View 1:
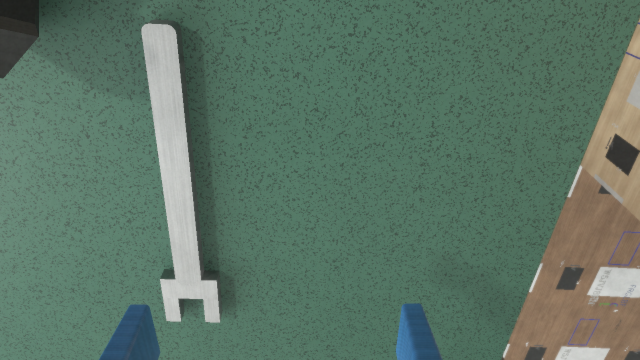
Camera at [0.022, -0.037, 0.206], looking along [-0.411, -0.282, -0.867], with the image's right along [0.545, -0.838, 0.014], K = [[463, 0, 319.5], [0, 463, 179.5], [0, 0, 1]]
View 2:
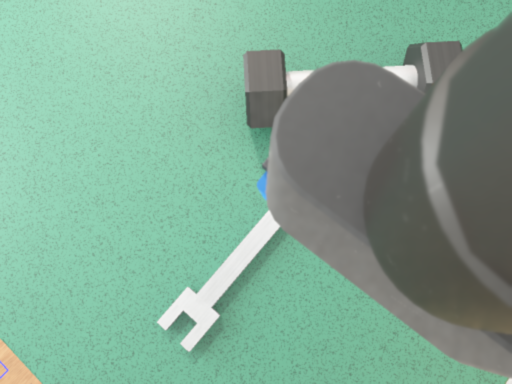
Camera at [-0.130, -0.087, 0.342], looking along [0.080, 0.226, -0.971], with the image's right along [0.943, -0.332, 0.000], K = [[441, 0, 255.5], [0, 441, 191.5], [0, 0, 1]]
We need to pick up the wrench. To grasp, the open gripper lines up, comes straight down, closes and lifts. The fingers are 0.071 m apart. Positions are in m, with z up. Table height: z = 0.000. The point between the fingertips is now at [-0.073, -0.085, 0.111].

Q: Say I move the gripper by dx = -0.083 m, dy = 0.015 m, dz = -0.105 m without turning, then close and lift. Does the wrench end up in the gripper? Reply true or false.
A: true

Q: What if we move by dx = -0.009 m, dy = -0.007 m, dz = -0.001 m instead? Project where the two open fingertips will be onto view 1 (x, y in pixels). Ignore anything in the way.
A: [164, 355] and [397, 354]

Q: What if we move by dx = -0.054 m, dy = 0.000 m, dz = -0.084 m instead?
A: [161, 262] and [305, 262]
